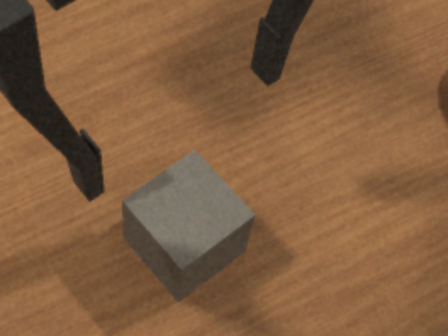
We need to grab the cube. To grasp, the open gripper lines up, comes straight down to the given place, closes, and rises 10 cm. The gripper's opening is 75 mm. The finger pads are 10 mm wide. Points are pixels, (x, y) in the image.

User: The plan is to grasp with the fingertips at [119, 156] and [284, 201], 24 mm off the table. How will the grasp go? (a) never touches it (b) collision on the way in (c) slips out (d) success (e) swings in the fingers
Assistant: c
